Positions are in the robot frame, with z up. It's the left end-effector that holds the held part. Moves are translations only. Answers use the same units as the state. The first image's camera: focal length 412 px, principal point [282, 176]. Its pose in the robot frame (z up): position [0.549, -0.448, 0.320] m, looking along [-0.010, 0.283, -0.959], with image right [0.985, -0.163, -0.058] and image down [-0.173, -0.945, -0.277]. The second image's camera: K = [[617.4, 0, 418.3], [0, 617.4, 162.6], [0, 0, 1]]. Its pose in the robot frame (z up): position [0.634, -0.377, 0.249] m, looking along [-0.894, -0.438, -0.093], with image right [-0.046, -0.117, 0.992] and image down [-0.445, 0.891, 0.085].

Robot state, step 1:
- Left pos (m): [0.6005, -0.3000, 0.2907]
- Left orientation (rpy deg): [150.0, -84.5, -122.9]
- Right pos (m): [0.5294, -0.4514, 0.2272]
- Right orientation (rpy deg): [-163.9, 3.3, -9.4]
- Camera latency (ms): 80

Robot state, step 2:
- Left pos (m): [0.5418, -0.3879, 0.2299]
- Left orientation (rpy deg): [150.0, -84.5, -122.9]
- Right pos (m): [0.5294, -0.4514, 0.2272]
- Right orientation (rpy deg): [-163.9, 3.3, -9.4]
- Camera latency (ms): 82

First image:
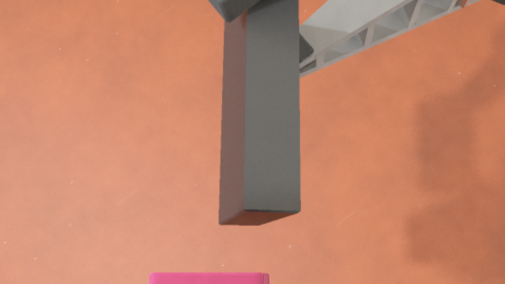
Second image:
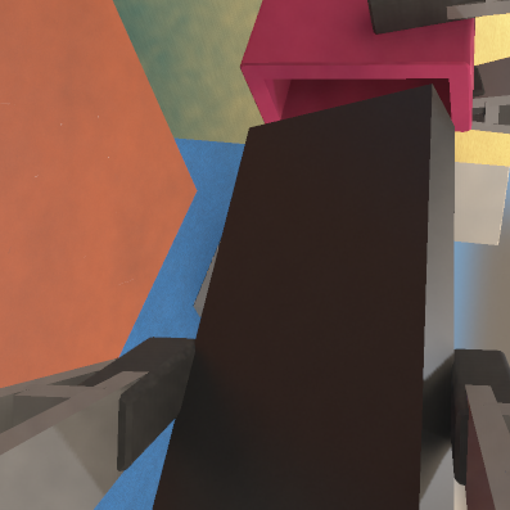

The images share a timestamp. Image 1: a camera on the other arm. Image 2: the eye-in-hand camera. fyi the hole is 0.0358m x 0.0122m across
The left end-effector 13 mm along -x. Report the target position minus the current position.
[-0.0130, 0.0000, 0.0000]
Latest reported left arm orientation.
[150.0, -84.5, -122.9]
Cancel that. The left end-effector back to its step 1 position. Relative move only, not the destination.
[0.0587, 0.0879, 0.0608]
